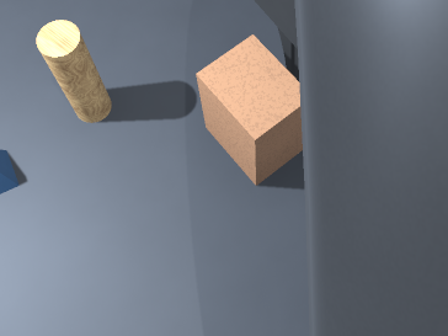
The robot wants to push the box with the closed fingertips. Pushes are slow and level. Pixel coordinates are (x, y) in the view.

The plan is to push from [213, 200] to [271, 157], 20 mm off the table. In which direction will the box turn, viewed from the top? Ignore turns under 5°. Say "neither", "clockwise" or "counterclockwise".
counterclockwise

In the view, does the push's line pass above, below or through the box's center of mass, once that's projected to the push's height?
Below it

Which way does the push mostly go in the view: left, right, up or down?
right
